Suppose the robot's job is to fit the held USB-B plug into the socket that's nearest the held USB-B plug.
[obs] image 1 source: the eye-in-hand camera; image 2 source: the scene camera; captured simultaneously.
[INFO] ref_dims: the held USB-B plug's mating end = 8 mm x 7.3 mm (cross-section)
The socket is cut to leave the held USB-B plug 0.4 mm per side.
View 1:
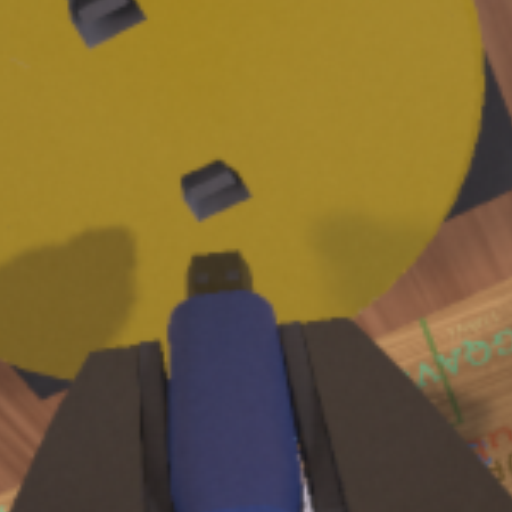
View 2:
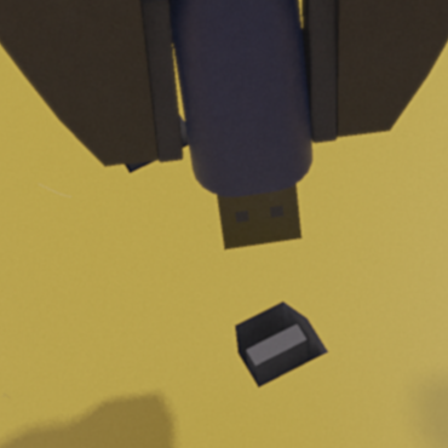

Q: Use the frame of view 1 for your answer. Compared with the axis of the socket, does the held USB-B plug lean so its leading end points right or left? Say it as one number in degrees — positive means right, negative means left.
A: +1

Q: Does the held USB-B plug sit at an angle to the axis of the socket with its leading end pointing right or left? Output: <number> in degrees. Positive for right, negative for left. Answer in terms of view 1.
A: +1

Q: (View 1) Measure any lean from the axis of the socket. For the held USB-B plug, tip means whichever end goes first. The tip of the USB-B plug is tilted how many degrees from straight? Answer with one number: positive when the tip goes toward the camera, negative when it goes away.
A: -5°

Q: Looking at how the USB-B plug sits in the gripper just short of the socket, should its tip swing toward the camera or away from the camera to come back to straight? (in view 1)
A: Its tip should swing 5° toward the camera.

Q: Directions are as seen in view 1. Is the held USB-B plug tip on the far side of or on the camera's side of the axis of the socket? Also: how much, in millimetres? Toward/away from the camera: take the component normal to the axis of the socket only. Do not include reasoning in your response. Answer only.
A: Camera's side, 2.3 mm

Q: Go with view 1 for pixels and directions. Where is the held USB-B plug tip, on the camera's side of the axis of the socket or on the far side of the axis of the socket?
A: Camera's side

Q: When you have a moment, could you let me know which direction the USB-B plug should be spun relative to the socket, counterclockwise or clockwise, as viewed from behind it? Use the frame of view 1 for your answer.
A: Counterclockwise

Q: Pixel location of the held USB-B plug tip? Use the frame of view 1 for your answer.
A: (218, 276)

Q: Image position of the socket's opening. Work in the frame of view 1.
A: (212, 189)

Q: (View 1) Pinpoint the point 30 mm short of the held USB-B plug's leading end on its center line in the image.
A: (233, 441)

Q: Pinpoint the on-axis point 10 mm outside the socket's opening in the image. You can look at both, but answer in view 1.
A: (218, 228)

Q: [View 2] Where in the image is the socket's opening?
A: (276, 341)

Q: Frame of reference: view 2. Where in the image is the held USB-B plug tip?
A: (259, 216)

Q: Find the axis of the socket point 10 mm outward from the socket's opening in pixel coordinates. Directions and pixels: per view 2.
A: (273, 298)

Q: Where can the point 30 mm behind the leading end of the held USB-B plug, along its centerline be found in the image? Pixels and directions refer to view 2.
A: (236, 35)

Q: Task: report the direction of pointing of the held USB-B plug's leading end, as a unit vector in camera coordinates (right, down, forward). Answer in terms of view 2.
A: [0.03, 0.63, 0.77]

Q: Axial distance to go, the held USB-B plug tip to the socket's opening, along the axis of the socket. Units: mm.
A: 23.6 mm

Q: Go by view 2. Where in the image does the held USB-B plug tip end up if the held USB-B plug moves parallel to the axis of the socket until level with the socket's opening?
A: (266, 323)

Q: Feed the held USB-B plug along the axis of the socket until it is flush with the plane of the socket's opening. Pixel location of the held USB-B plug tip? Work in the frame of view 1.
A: (205, 175)
